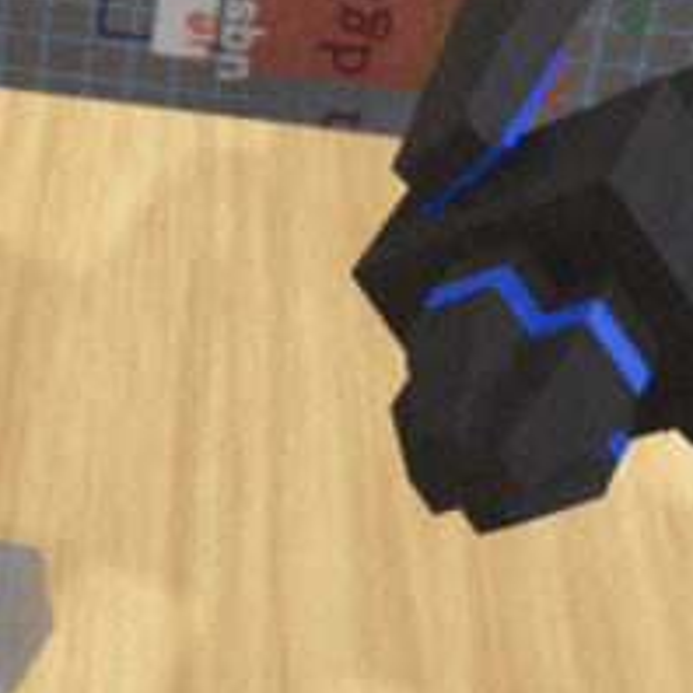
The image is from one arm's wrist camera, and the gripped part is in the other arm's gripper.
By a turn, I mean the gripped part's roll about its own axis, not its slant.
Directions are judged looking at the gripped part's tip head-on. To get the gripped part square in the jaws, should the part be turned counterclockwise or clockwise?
counterclockwise
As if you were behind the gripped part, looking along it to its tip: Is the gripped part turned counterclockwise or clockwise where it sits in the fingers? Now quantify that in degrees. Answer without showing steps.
counterclockwise, 16°
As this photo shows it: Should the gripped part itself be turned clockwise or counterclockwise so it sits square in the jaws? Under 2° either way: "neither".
counterclockwise
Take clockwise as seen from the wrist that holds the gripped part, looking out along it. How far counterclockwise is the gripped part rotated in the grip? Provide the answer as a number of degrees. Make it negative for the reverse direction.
16
